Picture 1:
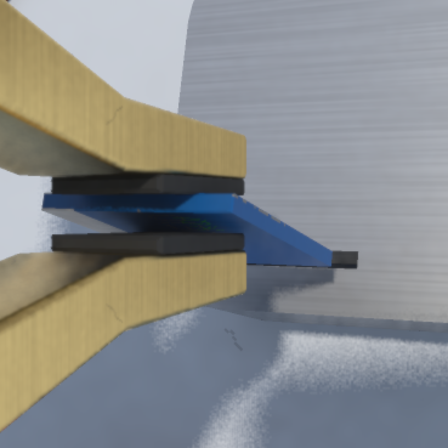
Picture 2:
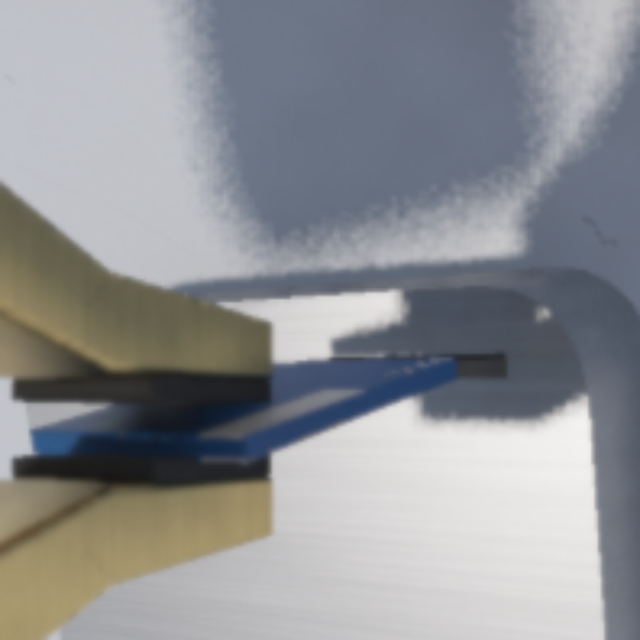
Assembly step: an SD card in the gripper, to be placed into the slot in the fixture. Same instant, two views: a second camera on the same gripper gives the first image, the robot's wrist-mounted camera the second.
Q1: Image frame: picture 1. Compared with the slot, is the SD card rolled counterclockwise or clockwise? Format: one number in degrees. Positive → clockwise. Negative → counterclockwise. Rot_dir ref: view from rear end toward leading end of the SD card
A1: 0
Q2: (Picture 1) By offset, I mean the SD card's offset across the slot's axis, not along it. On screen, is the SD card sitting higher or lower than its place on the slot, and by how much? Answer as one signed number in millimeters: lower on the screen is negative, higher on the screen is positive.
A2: -1 mm
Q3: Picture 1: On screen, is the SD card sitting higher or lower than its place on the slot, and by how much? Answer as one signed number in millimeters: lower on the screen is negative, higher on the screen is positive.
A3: -1 mm
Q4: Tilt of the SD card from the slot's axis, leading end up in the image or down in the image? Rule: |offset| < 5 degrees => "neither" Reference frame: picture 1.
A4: neither
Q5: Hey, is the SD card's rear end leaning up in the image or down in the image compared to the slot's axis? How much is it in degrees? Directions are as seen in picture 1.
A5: up, 1 degree
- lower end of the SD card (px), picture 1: [250, 256]
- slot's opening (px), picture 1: [279, 257]
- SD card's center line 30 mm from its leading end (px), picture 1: [141, 206]
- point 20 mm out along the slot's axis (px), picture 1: [219, 232]
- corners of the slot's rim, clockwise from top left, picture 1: [208, 247], [358, 251], [357, 269], [206, 263]
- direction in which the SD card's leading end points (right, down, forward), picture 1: [0.40, 0.22, 0.89]
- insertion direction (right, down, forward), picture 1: [0.42, 0.20, 0.89]
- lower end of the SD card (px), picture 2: [351, 370]
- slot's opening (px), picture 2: [402, 367]
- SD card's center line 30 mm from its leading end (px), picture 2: [146, 439]
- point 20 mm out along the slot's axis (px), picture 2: [294, 403]
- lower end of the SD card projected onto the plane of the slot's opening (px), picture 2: [401, 354]
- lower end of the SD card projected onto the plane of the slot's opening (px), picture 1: [278, 267]
